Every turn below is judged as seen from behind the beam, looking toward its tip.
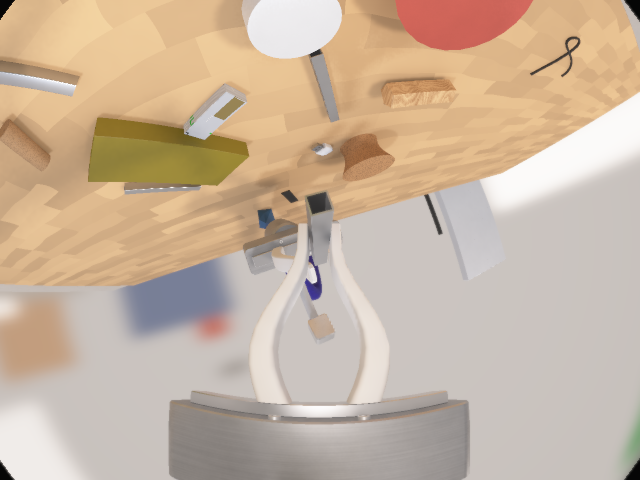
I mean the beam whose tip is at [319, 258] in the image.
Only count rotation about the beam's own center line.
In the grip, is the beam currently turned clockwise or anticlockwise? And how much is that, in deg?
17 degrees anticlockwise
